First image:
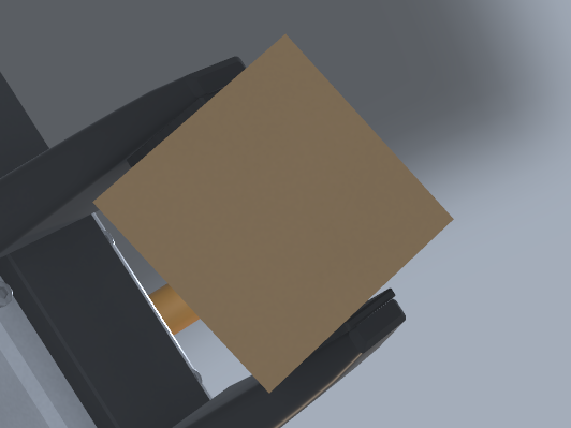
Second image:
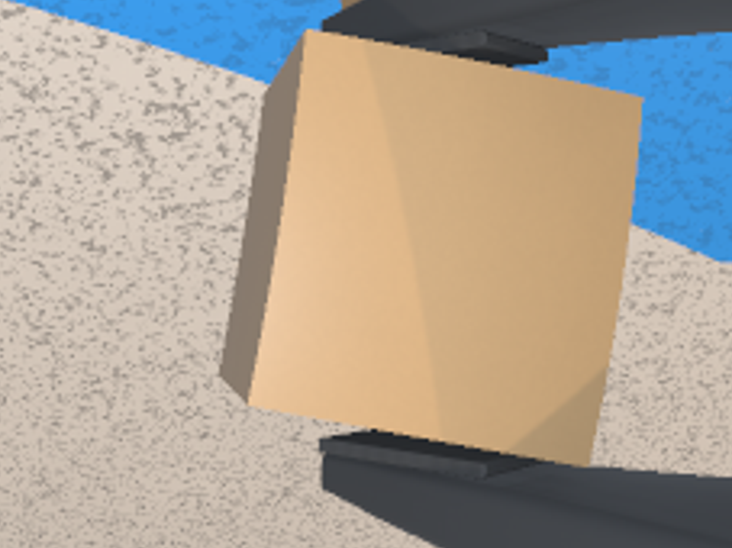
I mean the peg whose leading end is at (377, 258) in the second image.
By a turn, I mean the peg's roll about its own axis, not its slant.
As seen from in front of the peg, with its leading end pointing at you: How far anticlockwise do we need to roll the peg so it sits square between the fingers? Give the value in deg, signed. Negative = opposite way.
-10

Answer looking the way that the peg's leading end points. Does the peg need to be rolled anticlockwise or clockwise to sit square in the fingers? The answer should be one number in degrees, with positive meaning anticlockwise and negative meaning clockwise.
+10

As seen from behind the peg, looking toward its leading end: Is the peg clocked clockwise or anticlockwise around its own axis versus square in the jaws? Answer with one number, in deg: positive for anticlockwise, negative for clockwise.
-10

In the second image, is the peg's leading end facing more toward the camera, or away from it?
Away

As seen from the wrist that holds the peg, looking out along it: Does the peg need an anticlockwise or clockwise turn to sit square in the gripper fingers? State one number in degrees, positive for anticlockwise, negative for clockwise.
+10
